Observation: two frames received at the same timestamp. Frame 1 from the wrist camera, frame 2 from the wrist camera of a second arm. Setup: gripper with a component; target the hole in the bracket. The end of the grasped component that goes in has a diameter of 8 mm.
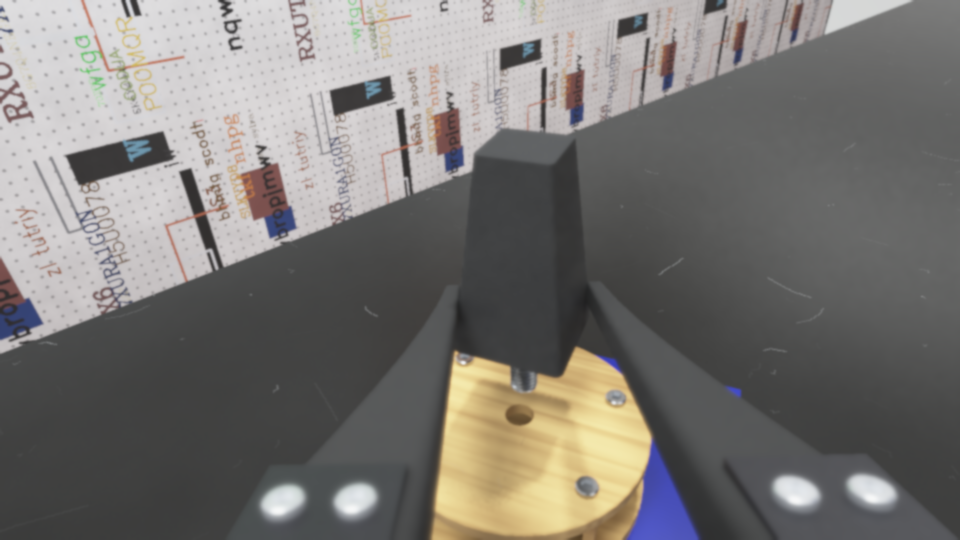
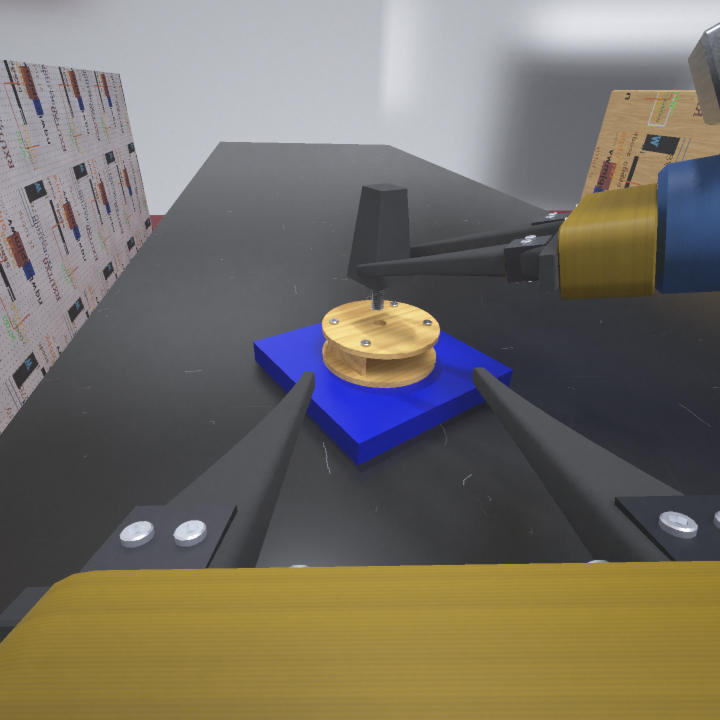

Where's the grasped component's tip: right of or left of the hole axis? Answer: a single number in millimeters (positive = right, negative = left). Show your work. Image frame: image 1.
Tip at (523, 384), hole at (519, 414)
Gap along the axis ≈ 8.9 mm
Pushed straight in, it lands at (523, 406)
Its miss has a component of 4.2 px right
Scale that way ≈ 3.39 px/mm
Offset = 4.2 / 3.39 = 1.2 mm
Answer: 1.2

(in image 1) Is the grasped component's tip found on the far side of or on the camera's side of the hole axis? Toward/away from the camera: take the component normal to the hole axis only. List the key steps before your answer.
Image 1: tip at (523, 384), hole at (519, 414)
Image 2: tip at (377, 308), hole at (380, 322)
Let g be the gap along the axis, d the offset away from image 1's camera, and s the offset to the right in image 1
s ≈ 1.2 mm
In image 1 it looks 8.6 mm out along the axis: 0.69 g + 0.73 d = 8.6
In image 2 it looks -2.4 mm across the axis (right is positive): -0.87 d + 0.5 s = -2.4
Solving: g = 8.8 mm, d = 3.4 mm
Answer: far side
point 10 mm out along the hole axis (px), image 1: (519, 389)
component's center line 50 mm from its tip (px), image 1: (525, 233)
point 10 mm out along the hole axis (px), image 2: (381, 308)
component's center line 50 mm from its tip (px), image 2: (382, 228)
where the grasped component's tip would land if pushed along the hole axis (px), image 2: (376, 320)
